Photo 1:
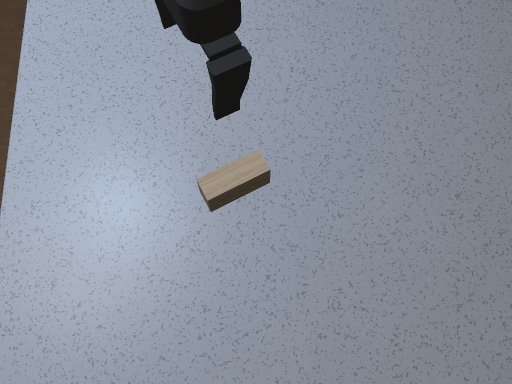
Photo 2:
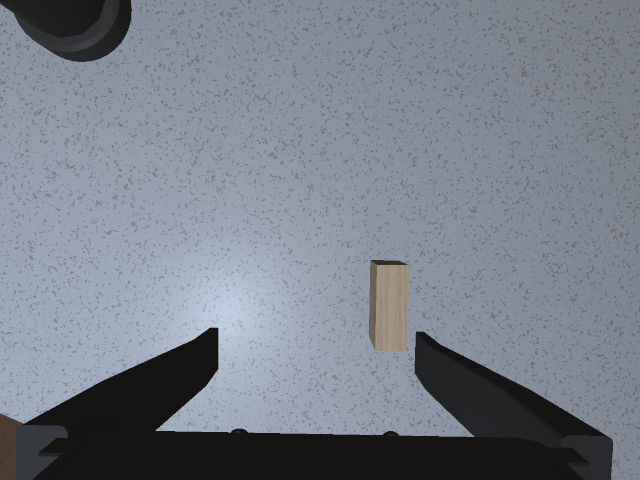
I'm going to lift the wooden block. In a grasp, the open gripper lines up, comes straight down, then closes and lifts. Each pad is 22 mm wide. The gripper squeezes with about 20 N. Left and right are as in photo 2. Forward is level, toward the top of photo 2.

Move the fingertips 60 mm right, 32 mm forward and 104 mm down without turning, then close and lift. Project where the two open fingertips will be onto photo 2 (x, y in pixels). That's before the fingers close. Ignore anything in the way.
(331, 260) and (452, 263)

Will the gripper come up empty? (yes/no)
no
